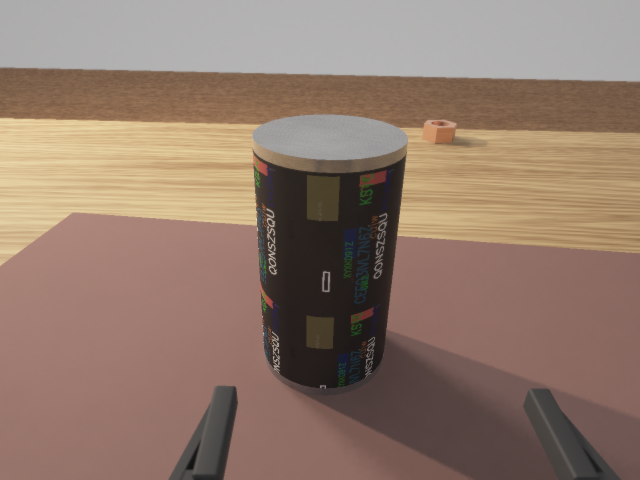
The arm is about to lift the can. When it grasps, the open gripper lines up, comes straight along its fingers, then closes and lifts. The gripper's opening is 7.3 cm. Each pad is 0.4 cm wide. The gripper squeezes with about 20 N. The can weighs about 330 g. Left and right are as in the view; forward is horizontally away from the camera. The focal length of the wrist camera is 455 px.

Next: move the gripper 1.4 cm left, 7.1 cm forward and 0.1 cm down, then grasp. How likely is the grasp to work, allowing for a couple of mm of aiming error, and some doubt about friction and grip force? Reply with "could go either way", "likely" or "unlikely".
unlikely
